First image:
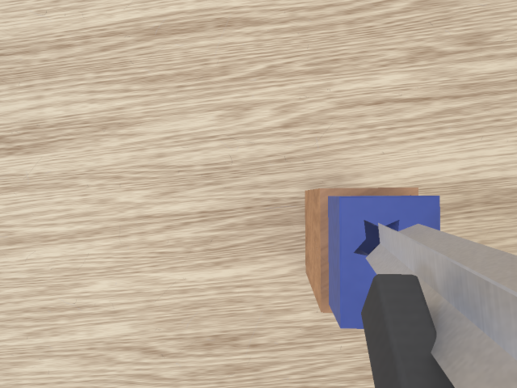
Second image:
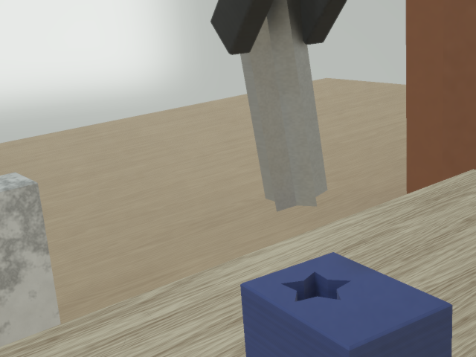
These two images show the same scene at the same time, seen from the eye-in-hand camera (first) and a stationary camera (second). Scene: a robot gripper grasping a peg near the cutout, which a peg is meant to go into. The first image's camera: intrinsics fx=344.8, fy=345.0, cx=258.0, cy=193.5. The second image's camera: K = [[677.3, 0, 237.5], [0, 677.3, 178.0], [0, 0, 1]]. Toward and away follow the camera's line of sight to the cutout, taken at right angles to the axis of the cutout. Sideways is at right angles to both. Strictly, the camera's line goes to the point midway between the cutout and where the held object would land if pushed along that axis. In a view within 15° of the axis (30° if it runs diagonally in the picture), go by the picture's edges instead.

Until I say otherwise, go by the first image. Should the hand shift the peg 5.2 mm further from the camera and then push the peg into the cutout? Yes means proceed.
No. Tilt the peg's rear end 3 degrees toward the top of the picture and 6 degrees further from the camera, pivoting on its tip. Then make that move, and slide it straight in.
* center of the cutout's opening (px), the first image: x=381, y=243
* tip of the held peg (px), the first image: x=397, y=249
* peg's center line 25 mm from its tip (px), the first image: x=418, y=264
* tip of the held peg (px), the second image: x=296, y=198
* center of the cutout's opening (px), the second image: x=316, y=287
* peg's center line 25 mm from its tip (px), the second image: x=285, y=127
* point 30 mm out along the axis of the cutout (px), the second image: x=312, y=205
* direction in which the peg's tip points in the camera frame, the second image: [0.17, 0.92, 0.34]
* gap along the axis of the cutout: 32.9 mm
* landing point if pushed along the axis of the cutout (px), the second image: x=301, y=288
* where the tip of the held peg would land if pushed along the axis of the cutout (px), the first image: x=371, y=237
